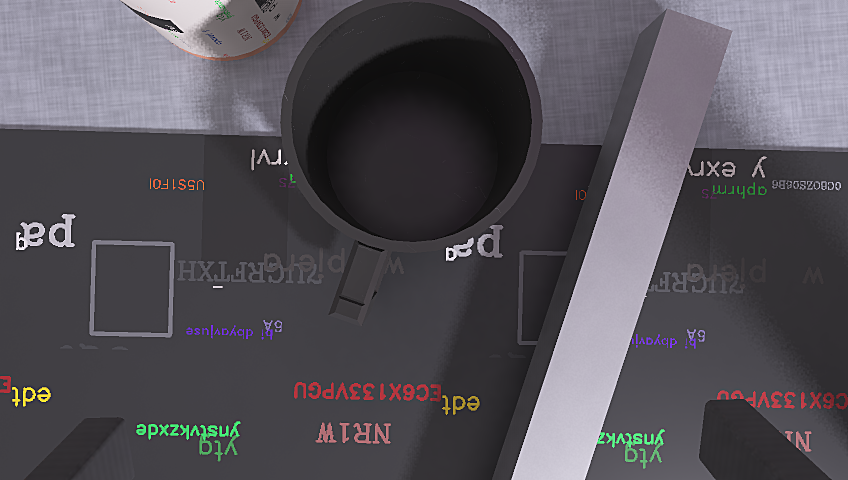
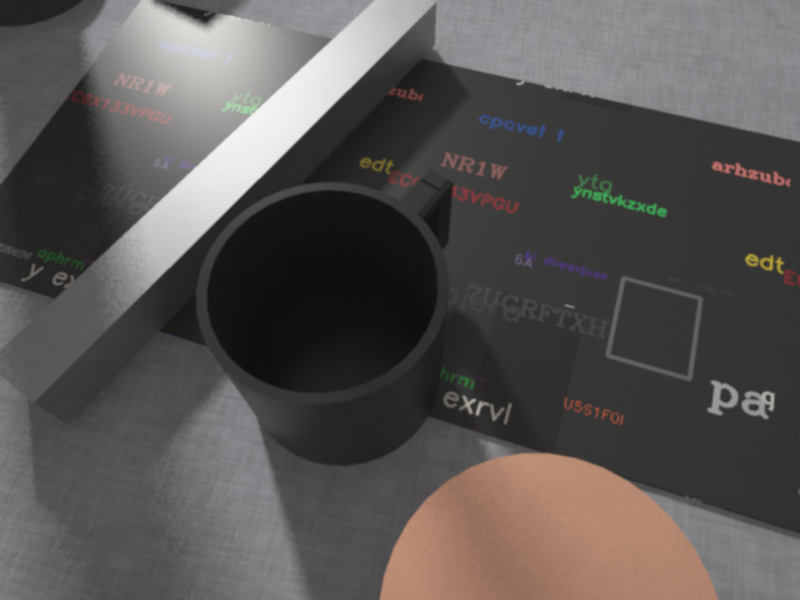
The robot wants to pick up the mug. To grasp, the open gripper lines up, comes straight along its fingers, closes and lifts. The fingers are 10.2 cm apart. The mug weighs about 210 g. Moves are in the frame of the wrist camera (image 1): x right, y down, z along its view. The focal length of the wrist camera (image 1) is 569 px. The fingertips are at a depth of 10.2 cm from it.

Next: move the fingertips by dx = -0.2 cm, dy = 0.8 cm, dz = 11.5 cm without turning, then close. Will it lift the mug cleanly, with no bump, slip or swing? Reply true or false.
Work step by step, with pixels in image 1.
Open fingertips: [280, 356] and [548, 349]
Their height above the table: 4.2 cm
Way in: clear.
Between the pads: nothing. They close 1.0 cm to the side of it.
Answer: false

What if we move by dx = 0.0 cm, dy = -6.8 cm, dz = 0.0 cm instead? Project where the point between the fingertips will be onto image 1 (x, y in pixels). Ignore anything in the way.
[418, 60]

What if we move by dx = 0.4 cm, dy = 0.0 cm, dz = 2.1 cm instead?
[439, 404]

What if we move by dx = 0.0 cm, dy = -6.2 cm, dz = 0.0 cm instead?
[418, 93]

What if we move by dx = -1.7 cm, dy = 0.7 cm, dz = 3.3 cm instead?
[348, 418]

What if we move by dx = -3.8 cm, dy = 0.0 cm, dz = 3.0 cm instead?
[254, 393]

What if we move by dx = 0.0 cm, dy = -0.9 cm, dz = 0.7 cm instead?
[419, 376]
